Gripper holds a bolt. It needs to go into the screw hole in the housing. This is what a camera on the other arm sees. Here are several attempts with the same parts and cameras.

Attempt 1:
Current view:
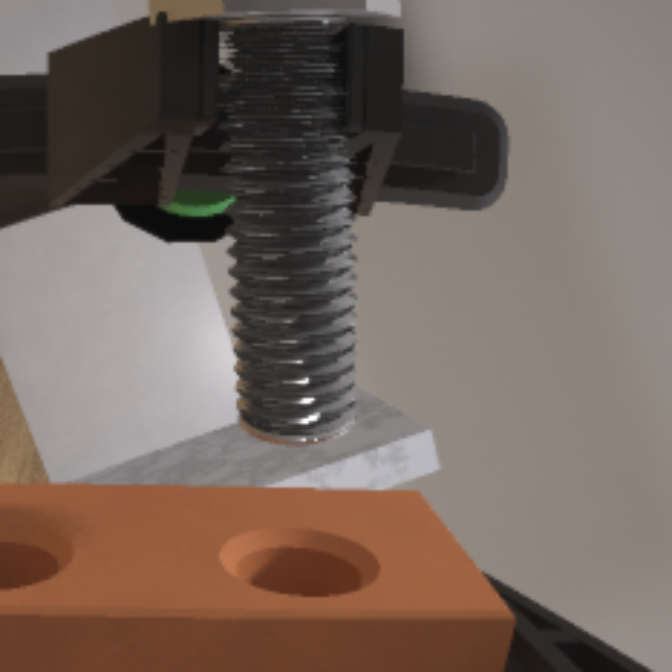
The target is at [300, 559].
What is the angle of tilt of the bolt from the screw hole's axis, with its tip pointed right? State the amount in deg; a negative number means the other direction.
5
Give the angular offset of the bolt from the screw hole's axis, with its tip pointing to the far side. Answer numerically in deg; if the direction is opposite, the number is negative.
9
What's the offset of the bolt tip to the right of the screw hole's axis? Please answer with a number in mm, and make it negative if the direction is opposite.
-1.9
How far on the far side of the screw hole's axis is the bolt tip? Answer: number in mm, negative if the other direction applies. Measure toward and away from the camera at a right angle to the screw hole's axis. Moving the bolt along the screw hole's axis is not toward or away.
10.1
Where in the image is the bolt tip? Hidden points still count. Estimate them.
[296, 421]

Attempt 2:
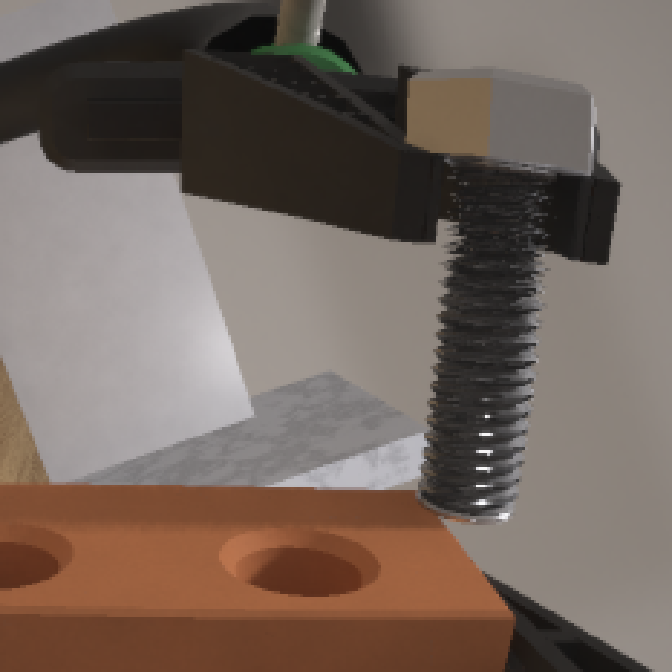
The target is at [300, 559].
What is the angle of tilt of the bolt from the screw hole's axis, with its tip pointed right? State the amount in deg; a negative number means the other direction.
0
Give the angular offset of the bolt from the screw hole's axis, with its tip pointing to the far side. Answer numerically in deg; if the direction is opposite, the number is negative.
0
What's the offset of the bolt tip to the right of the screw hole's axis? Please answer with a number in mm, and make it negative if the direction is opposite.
21.8
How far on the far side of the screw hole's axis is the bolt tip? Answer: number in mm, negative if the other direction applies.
26.9
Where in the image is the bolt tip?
[465, 506]

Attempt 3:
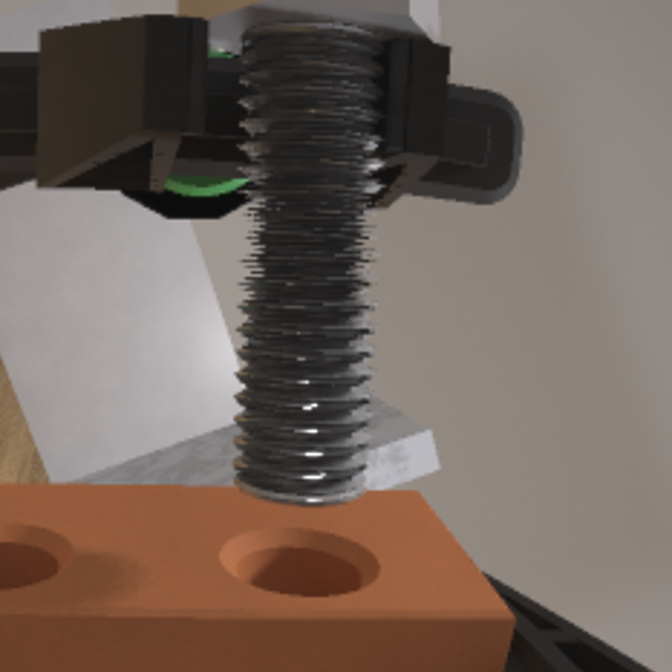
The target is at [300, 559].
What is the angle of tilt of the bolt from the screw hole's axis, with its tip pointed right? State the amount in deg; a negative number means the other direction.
1
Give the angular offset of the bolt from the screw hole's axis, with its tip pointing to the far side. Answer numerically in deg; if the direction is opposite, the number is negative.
-3
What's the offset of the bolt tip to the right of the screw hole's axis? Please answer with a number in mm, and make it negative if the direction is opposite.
-0.9
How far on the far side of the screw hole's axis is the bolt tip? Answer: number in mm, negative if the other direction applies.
-5.2
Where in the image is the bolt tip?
[298, 487]

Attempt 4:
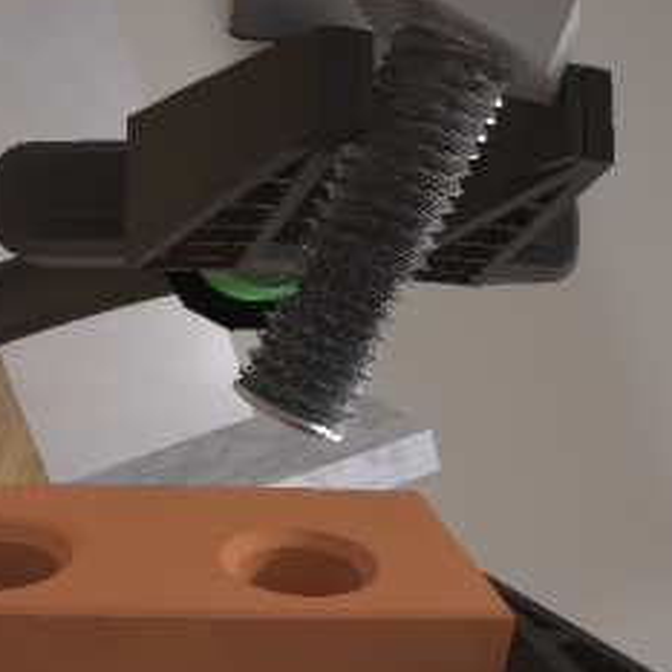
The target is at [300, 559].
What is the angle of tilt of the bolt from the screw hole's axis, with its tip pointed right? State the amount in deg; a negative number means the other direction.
-21
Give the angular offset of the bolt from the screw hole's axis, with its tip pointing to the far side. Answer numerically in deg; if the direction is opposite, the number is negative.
-5
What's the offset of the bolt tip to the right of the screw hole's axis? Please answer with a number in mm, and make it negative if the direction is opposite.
-3.2
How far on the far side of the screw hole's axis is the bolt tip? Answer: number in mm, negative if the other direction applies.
5.5
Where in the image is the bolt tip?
[286, 413]

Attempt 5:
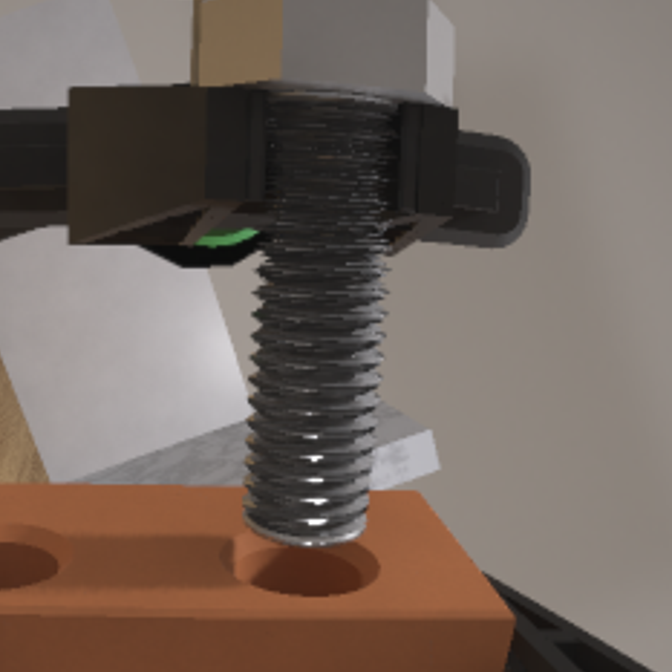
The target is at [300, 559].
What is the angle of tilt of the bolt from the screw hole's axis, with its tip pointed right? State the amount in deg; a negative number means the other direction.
0
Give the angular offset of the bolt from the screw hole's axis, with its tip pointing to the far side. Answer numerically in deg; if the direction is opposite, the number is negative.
0
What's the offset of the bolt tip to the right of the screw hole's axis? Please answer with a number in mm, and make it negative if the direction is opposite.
0.0
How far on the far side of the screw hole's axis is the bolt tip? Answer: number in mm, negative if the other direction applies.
0.0
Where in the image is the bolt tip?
[303, 524]

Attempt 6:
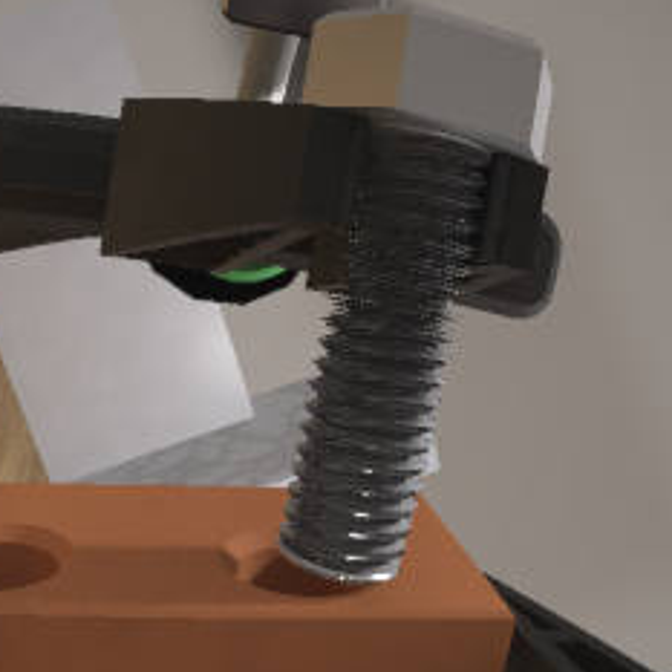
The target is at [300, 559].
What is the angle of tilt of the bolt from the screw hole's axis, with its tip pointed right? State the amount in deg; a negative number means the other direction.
-7
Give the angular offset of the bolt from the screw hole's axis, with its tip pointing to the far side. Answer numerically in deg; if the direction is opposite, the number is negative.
-4
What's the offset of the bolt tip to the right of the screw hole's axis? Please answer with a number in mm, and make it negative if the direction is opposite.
4.5
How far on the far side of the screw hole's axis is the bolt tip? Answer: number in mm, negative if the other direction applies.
-2.9
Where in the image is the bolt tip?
[336, 559]

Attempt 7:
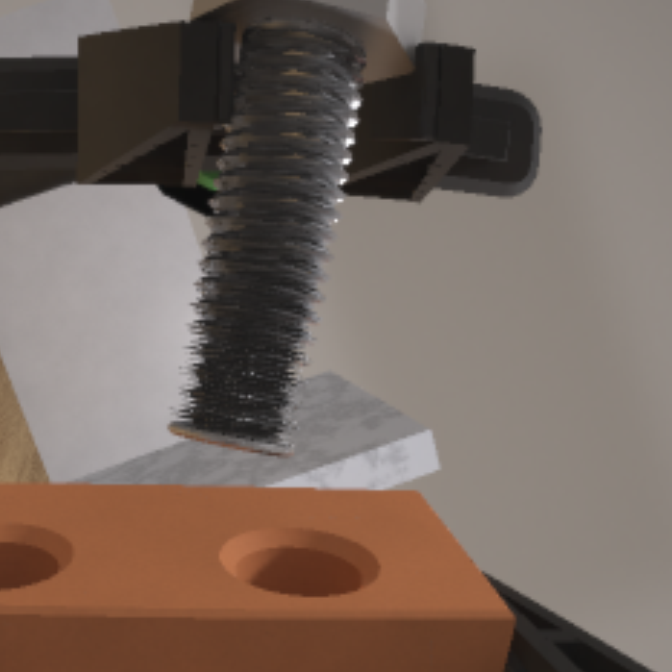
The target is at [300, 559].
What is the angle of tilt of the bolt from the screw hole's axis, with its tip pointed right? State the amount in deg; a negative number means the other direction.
-8
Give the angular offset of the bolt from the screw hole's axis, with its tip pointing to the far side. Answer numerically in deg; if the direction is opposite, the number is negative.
-14
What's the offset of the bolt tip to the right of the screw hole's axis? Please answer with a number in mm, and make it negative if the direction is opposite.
-9.6
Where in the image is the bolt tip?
[229, 444]

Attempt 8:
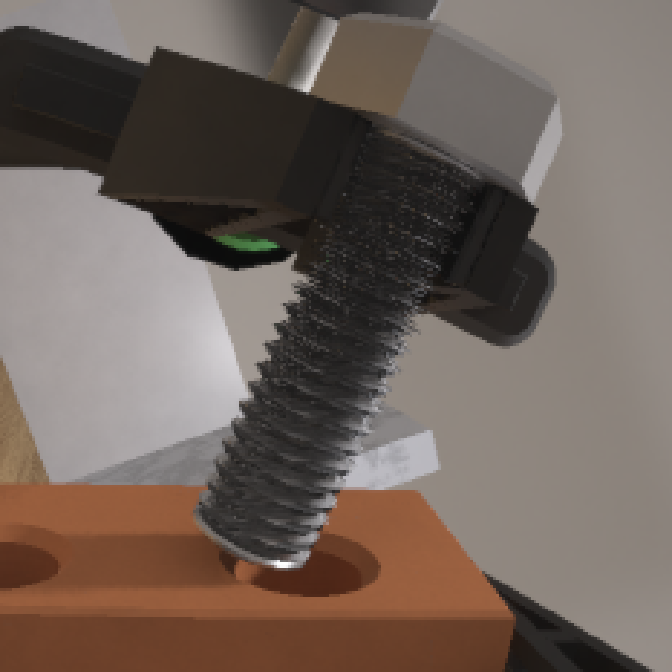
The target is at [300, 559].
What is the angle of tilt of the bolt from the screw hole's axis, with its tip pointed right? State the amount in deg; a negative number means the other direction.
-20
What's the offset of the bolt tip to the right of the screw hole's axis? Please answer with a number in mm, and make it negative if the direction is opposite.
-6.7
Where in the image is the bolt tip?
[248, 538]
